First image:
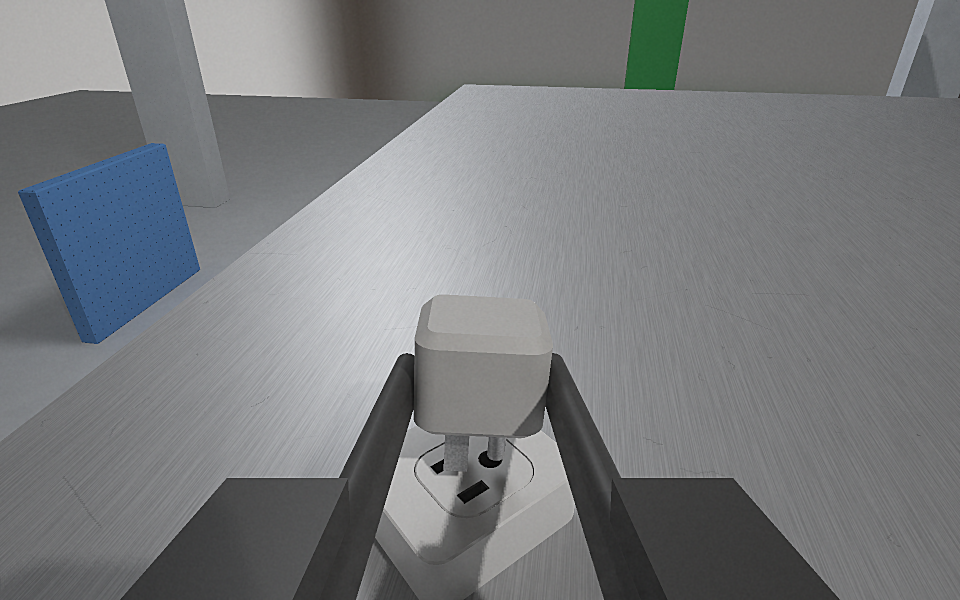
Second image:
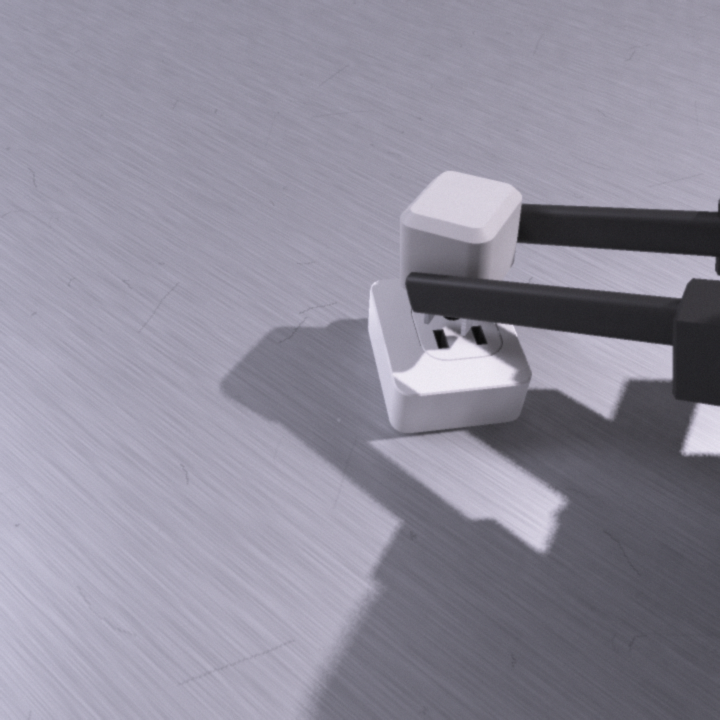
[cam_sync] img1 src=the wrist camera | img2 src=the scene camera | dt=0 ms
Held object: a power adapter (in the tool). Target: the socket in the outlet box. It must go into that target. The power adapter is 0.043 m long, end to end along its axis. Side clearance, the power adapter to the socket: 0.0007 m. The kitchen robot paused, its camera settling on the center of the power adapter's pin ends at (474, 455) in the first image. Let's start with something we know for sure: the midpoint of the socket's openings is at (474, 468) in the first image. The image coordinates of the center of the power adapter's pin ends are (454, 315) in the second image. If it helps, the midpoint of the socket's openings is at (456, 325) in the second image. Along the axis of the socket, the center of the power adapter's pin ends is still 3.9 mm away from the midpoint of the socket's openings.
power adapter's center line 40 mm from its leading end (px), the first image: (483, 326)
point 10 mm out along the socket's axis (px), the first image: (473, 442)
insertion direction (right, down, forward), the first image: [0.00, 0.87, 0.49]
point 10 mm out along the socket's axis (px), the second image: (460, 303)
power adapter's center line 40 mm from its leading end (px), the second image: (461, 208)
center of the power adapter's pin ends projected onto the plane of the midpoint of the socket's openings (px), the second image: (453, 324)
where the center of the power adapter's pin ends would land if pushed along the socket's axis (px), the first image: (474, 465)
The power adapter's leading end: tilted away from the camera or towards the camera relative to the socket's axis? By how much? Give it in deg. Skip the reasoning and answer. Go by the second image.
towards, 5.1°
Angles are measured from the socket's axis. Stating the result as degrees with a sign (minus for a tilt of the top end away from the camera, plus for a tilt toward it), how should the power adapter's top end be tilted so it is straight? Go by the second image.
+5.1°
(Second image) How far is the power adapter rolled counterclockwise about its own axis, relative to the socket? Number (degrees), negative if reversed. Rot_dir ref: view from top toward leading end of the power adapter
-37.9
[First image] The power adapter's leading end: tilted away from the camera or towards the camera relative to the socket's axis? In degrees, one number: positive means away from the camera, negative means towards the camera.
-6.0
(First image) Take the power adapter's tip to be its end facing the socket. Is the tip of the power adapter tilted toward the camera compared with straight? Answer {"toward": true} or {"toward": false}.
{"toward": true}
